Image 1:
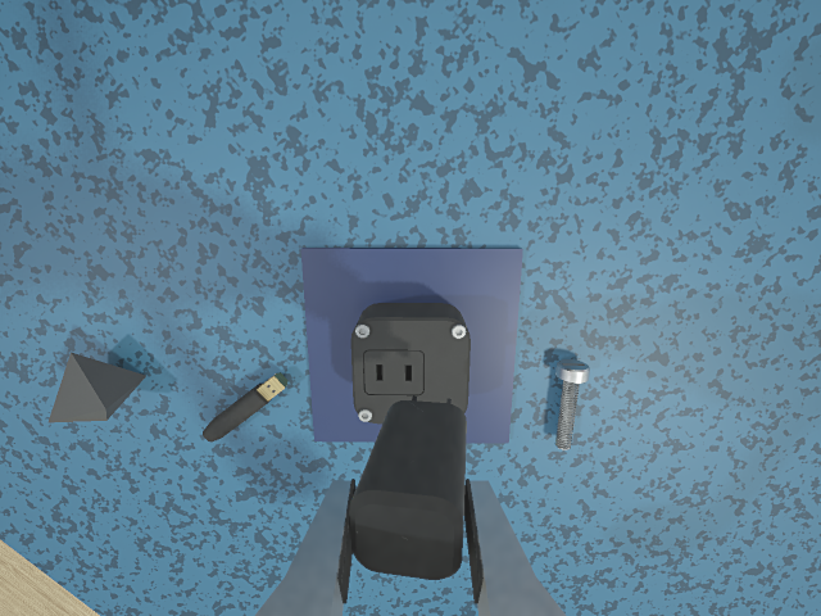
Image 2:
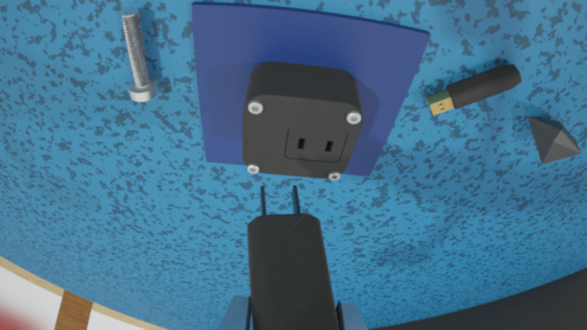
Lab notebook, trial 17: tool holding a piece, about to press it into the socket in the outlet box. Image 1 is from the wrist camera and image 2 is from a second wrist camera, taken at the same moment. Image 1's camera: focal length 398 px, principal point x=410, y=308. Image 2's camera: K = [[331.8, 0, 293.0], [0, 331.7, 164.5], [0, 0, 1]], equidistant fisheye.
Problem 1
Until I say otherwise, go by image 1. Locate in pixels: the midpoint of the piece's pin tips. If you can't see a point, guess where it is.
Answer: x=431, y=404
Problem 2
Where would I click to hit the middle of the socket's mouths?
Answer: x=393, y=373
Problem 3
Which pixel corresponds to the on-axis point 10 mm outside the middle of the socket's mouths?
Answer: x=392, y=383
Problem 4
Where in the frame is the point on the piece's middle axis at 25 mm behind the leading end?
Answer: x=423, y=444
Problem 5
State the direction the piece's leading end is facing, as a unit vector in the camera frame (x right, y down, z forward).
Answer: [0.15, -0.26, 0.95]
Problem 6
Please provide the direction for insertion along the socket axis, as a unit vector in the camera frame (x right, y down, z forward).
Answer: [0.01, -0.26, 0.97]
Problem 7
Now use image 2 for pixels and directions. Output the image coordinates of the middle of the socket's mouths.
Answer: x=315, y=145
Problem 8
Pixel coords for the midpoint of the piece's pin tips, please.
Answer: x=278, y=189
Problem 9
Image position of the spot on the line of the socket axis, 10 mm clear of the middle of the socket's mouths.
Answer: x=315, y=162
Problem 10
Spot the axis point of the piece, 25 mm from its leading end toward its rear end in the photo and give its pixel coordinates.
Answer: x=284, y=247
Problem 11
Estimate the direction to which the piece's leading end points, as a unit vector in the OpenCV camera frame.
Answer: [-0.12, -0.77, 0.62]
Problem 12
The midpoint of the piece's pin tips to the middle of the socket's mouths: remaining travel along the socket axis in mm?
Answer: 26 mm
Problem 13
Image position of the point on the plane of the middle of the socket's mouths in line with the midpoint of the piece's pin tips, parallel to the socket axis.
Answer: x=281, y=141
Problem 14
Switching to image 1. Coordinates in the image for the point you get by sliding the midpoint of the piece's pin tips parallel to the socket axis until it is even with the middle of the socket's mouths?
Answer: x=429, y=374
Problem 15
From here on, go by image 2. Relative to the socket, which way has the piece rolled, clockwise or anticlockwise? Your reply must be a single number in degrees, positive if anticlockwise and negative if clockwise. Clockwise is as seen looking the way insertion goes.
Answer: 0
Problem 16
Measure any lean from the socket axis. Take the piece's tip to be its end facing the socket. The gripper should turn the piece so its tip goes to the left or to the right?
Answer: So the tip goes to the right.
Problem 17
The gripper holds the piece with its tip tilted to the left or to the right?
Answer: The tip is tilted to the left.
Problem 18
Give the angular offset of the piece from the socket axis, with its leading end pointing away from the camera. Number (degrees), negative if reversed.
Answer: -1
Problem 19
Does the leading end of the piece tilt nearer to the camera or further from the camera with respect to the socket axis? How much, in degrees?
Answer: Nearer, 1°
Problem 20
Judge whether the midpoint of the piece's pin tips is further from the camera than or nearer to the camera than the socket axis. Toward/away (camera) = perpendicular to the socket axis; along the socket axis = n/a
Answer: Nearer
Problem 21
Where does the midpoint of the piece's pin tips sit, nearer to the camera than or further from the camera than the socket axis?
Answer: Nearer
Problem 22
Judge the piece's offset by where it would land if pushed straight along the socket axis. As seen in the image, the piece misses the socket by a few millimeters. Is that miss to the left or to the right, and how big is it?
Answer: To the left, 15 mm
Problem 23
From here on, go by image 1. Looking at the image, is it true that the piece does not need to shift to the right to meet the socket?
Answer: Yes
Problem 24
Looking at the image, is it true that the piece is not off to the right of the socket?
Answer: No
